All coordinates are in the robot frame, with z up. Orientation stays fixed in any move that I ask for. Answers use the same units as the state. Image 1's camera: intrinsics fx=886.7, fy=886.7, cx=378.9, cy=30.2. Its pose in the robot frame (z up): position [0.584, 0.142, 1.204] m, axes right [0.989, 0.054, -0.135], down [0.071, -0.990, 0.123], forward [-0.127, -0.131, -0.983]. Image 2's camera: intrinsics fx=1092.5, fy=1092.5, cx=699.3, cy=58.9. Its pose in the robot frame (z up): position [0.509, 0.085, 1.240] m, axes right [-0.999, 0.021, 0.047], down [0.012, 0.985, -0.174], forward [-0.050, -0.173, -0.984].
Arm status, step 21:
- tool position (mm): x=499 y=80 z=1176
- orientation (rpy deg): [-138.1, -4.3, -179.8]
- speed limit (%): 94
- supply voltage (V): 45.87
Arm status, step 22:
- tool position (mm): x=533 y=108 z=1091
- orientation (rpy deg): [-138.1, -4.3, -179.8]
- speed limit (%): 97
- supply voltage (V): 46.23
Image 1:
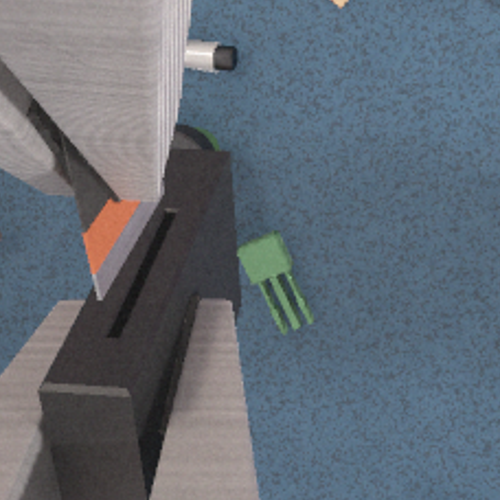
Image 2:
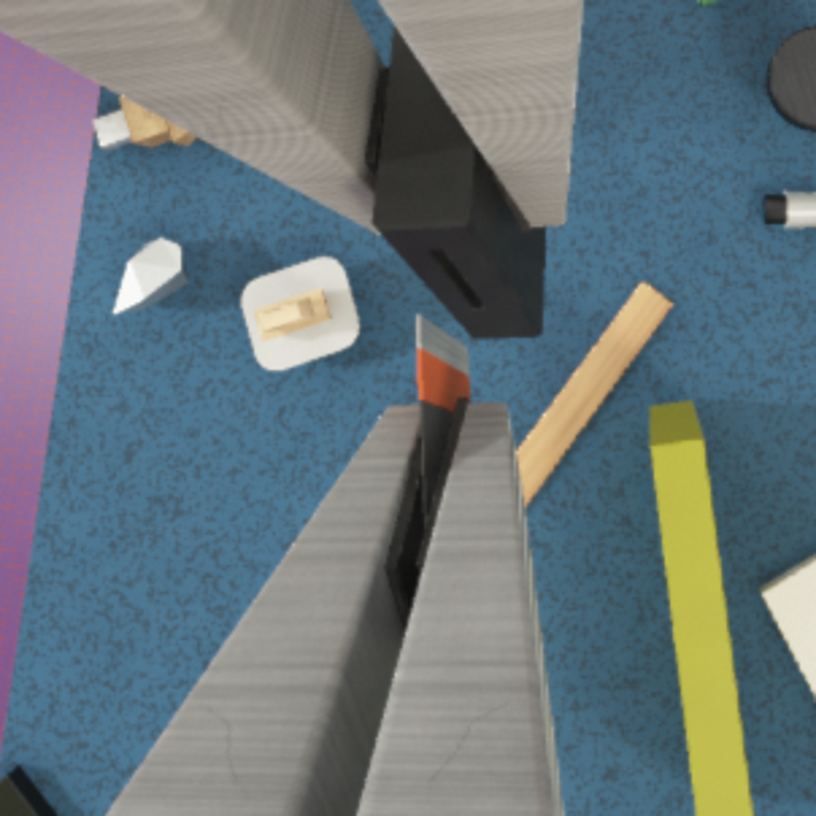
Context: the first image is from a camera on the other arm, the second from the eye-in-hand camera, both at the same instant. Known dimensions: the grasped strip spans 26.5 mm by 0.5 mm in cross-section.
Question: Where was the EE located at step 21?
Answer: x=499 y=80 z=1176
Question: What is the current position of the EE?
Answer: x=533 y=108 z=1091
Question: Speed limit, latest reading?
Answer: 97%
